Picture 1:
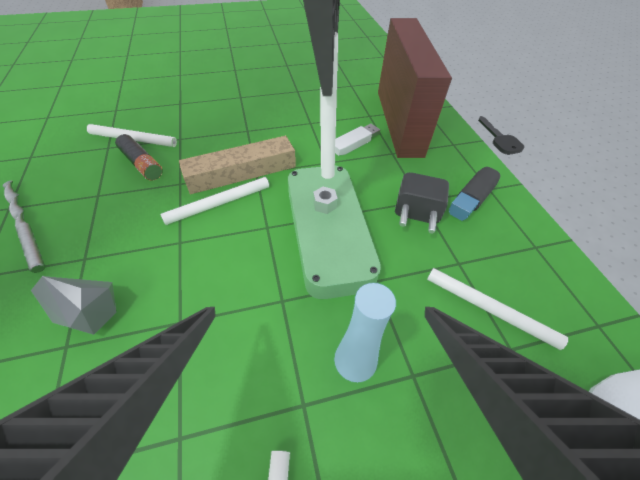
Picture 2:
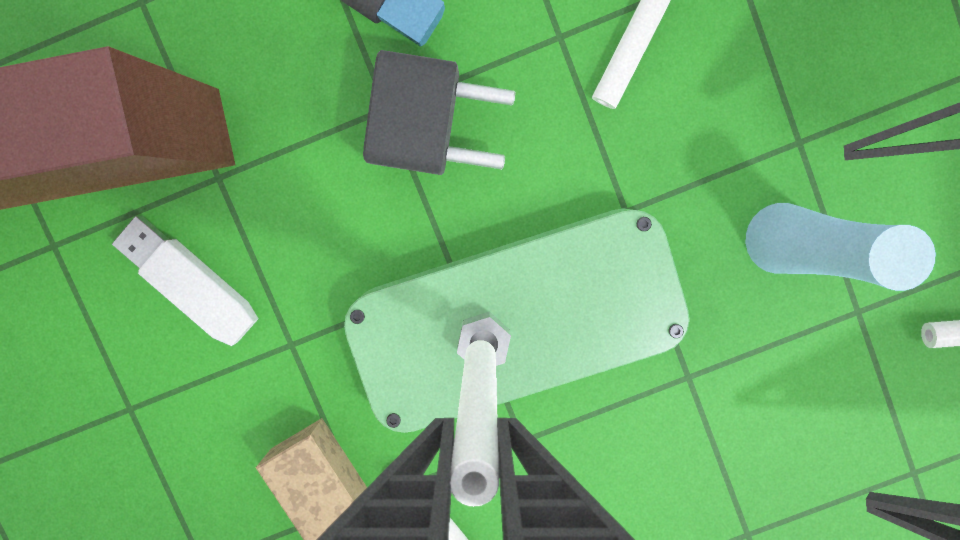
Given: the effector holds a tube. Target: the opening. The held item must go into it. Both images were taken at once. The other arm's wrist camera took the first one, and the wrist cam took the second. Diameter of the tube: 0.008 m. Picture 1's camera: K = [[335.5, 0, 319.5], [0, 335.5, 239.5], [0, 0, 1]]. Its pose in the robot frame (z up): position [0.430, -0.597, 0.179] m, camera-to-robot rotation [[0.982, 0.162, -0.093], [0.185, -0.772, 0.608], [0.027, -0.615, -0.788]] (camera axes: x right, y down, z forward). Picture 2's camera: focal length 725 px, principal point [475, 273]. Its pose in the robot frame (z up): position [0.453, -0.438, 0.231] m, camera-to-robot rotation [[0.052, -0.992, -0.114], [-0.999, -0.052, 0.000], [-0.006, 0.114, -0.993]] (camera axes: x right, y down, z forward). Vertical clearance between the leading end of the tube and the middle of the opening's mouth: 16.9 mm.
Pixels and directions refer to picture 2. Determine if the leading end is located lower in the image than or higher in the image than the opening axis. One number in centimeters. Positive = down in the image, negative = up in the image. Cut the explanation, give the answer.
-0.08
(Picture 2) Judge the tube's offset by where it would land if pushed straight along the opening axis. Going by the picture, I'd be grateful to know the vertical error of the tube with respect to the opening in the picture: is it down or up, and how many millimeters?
Up, 0.8 mm
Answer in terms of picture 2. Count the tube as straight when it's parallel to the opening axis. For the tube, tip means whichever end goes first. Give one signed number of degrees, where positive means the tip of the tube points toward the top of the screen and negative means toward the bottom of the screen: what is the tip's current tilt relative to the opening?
2
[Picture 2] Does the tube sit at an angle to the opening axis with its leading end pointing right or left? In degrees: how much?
Right, 1°
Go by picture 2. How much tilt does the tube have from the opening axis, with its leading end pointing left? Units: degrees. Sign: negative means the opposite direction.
-1
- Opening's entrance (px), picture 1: [325, 195]
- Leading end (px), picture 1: [327, 174]
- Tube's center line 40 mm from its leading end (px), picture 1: [328, 114]
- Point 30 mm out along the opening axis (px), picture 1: [327, 157]
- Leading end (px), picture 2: [480, 355]
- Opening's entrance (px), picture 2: [483, 344]
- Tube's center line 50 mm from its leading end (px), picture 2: [477, 422]
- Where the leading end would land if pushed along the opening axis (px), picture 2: [480, 341]
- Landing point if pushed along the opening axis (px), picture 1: [326, 194]
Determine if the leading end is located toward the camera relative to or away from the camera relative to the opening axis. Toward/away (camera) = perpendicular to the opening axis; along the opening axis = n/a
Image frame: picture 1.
Away
